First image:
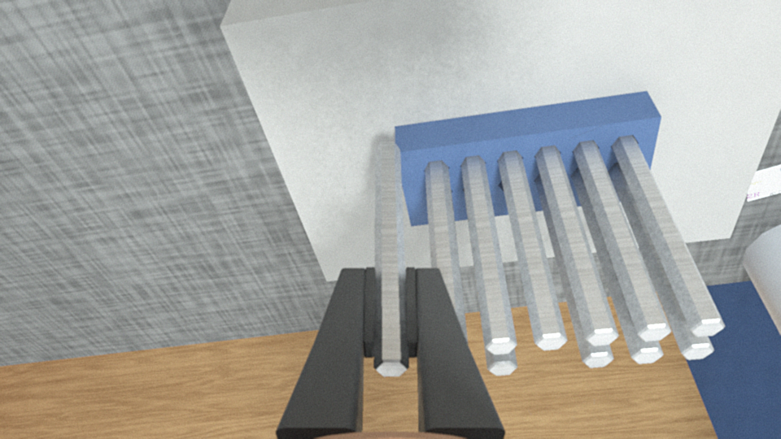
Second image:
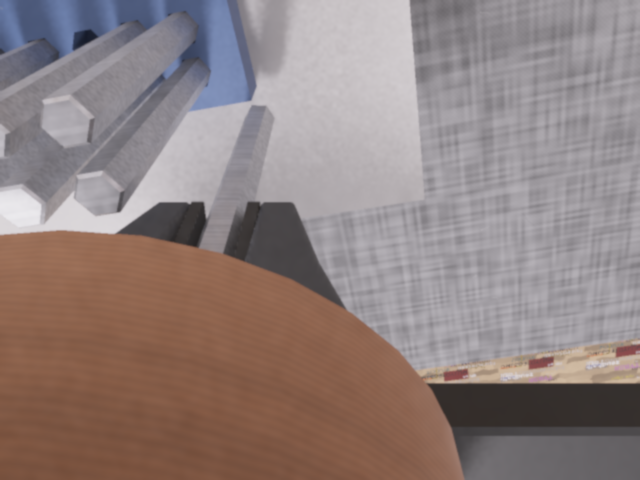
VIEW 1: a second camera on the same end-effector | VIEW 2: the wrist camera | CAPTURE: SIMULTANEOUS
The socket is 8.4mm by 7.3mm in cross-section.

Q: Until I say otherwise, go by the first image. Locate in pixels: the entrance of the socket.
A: (510, 184)

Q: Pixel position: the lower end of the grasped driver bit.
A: (387, 149)

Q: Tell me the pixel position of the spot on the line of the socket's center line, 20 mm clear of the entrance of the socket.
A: (520, 228)

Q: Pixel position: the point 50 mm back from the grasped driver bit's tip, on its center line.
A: (389, 275)

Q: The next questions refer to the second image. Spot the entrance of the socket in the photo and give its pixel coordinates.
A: (88, 46)

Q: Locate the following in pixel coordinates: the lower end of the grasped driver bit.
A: (260, 117)

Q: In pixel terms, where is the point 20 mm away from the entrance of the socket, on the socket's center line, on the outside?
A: (52, 66)

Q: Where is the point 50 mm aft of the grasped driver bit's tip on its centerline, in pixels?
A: (228, 218)

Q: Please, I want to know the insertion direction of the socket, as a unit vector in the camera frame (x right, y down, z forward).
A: [0.00, -0.53, 0.85]

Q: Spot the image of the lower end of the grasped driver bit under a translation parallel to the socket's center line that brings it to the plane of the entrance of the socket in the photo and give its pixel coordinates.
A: (260, 114)

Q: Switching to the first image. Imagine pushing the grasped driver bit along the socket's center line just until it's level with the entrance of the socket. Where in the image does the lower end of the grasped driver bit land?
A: (387, 144)

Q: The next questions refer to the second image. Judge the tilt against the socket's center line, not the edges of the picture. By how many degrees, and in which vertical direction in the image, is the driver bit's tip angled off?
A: 2° up

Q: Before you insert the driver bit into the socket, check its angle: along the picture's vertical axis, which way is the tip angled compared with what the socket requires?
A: Up

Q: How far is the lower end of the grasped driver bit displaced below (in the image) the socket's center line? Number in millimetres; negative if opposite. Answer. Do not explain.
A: +16.7

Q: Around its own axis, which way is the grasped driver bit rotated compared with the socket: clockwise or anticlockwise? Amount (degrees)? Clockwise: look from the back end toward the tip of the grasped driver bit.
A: Clockwise, 10°

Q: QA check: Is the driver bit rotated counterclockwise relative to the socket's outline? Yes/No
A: No

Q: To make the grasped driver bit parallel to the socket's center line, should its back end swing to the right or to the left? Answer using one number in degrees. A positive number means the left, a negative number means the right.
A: -1

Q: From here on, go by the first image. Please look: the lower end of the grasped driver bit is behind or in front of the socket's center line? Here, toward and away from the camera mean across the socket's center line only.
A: In front

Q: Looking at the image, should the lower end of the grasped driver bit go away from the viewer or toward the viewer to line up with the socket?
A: Away
